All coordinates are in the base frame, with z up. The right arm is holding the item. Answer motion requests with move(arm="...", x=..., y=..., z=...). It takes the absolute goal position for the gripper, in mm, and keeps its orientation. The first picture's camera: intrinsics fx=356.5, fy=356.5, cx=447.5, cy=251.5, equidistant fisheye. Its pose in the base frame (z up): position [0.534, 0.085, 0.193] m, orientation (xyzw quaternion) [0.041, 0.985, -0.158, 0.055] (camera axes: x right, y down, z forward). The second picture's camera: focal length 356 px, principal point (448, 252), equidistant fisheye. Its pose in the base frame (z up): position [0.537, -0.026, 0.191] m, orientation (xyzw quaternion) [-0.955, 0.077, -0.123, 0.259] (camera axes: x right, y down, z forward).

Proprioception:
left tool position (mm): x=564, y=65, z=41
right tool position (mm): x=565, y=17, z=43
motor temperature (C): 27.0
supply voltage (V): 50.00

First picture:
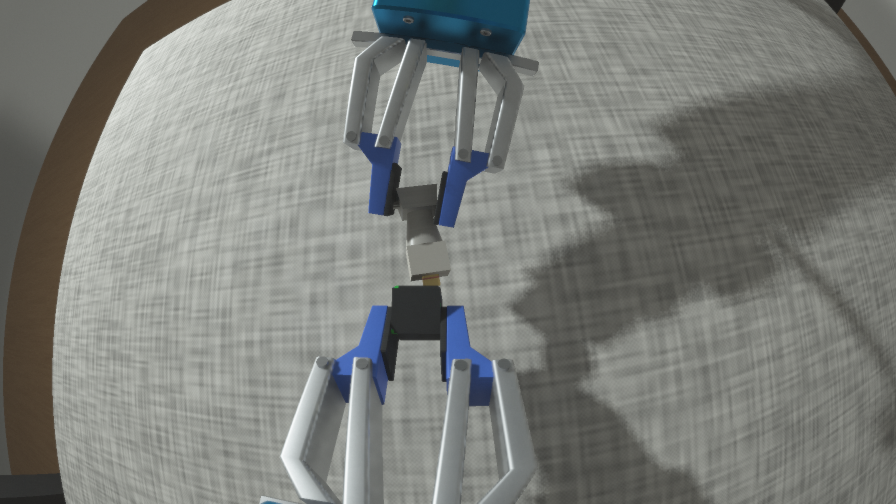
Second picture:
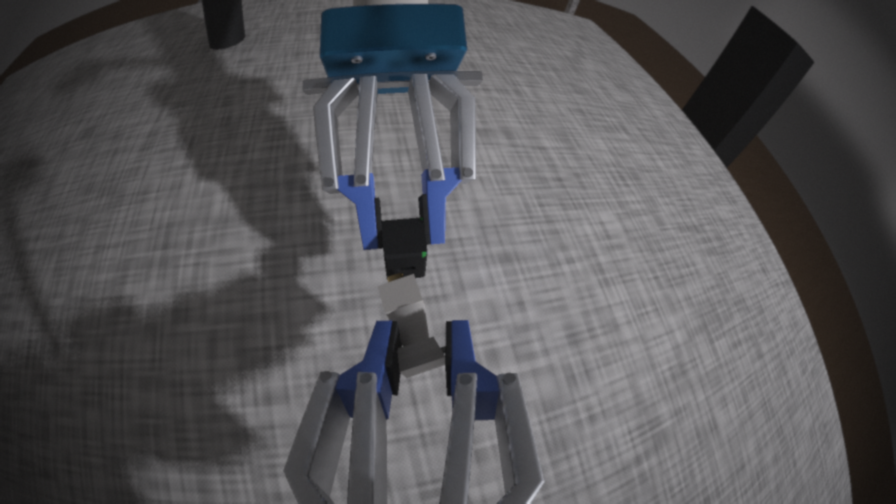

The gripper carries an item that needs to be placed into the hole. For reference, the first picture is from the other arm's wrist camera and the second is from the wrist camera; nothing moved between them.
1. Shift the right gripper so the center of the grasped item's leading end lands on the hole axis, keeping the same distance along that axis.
move(arm="right", x=571, y=17, z=44)
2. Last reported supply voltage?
50.00 V
